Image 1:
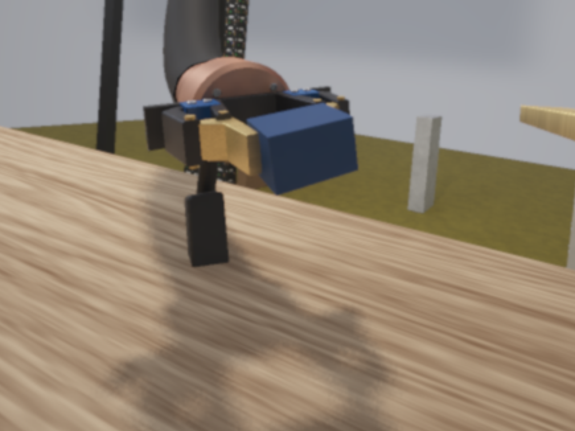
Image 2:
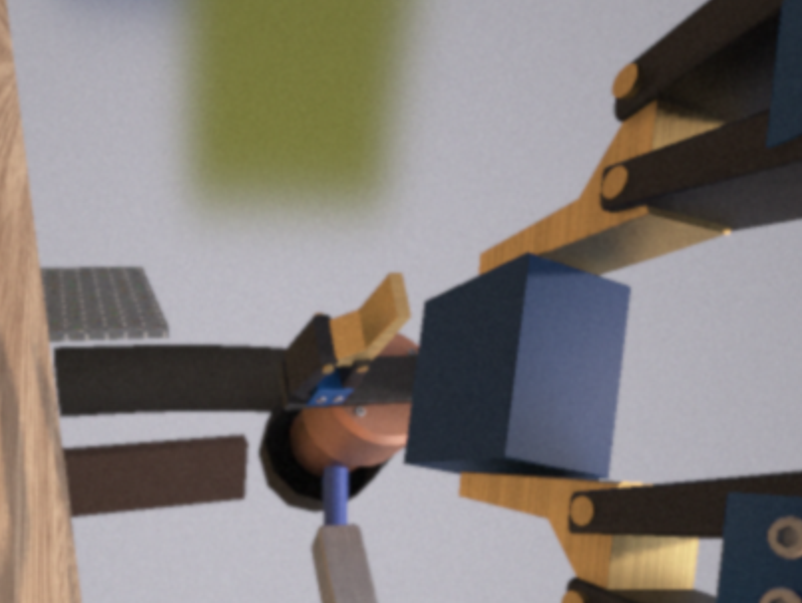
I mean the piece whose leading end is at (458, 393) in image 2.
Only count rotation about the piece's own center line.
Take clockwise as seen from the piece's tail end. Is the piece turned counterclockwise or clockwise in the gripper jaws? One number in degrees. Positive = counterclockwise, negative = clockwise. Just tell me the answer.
-5

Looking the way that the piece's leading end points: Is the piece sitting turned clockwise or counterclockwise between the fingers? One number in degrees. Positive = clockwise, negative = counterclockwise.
+5

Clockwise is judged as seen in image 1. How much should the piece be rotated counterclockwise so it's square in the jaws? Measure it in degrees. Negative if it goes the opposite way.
-5
